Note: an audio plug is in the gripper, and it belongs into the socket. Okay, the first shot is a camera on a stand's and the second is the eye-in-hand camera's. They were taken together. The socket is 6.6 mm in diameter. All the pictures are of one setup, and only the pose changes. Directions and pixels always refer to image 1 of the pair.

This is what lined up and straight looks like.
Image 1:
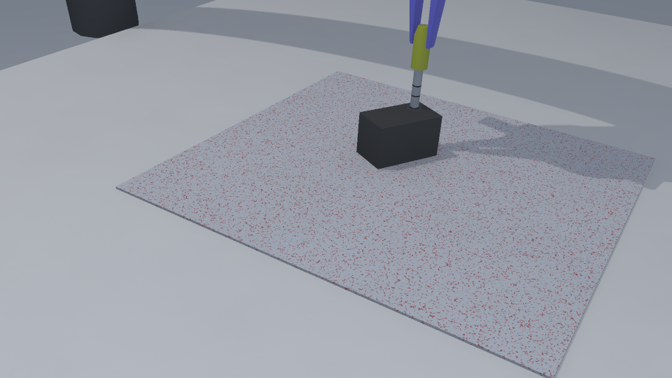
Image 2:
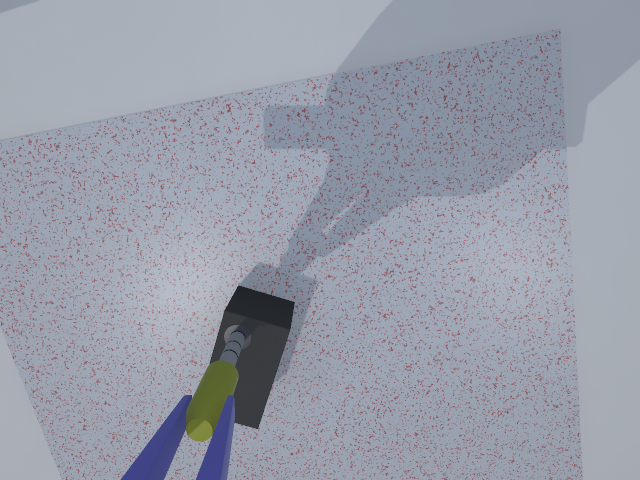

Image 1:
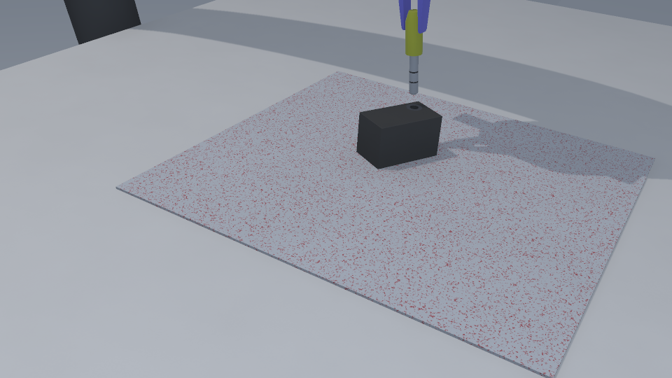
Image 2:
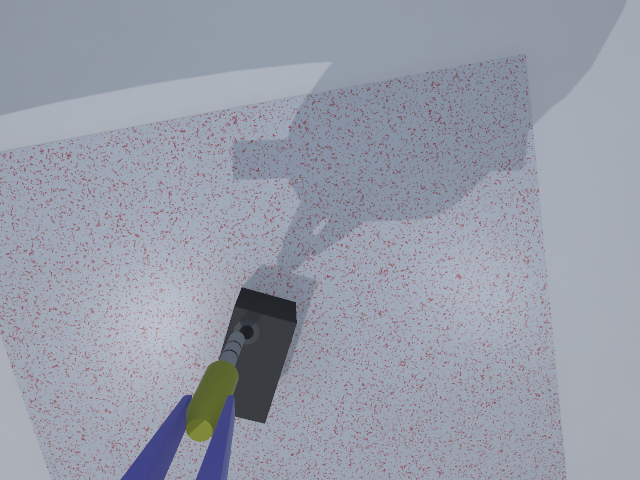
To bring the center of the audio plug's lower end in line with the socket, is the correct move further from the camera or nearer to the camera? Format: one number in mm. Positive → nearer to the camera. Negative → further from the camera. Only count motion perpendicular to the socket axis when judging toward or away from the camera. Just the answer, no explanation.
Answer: 2.8

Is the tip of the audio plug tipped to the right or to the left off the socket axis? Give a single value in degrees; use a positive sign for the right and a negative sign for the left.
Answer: 6

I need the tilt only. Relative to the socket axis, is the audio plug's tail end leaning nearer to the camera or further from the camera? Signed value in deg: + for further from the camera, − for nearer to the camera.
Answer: -1

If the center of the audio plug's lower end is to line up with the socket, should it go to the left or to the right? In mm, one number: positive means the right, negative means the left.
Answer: 1.6

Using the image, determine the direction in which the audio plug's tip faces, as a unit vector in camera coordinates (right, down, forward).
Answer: [0.05, 0.86, 0.51]

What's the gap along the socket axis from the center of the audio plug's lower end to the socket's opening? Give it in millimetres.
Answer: 9.4 mm
